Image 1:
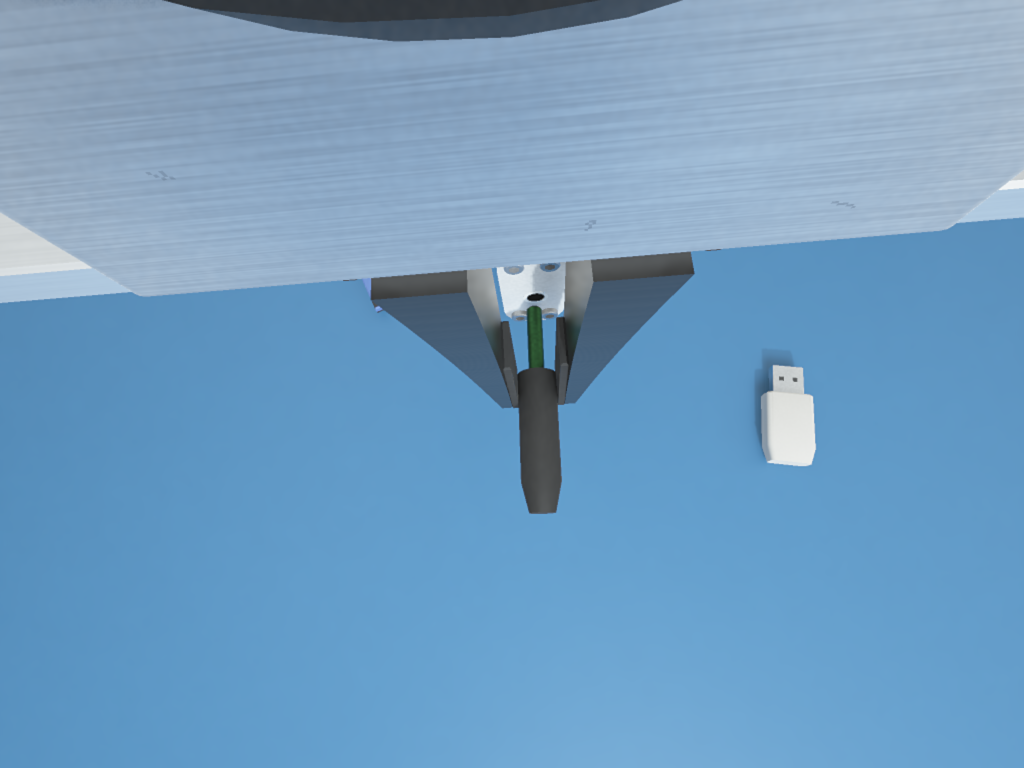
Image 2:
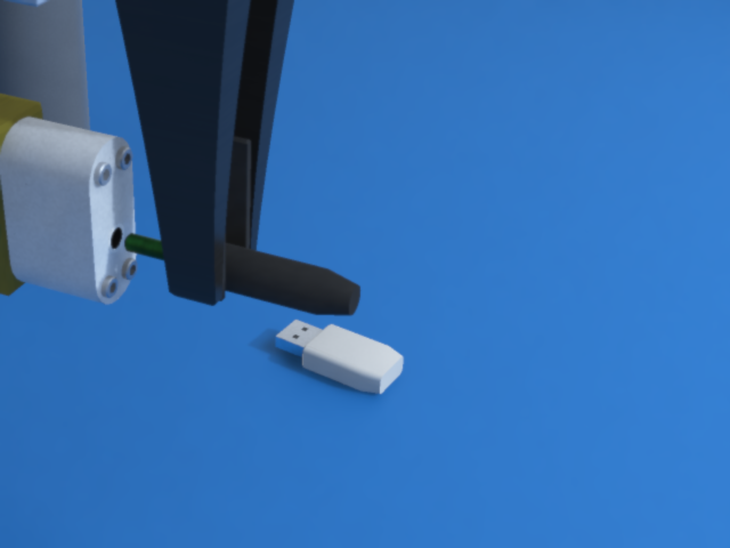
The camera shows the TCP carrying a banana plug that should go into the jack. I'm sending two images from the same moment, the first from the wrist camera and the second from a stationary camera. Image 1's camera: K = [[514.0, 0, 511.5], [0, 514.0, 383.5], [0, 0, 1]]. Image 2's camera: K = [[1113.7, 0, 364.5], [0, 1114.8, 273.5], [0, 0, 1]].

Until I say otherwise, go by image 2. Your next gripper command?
Shift the banana plug 0.7 mm away from the camera. Then slide it straight in.
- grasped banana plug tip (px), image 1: x=533, y=307
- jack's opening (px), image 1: x=535, y=297
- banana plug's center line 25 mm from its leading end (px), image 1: x=537, y=401
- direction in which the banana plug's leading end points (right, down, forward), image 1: [-0.03, -0.95, 0.31]
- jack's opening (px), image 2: x=116, y=238
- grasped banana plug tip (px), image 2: x=127, y=241
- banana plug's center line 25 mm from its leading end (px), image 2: x=234, y=269
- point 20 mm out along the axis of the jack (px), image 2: x=201, y=259
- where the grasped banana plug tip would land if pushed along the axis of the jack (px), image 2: x=114, y=238
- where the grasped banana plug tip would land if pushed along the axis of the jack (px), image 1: x=533, y=296
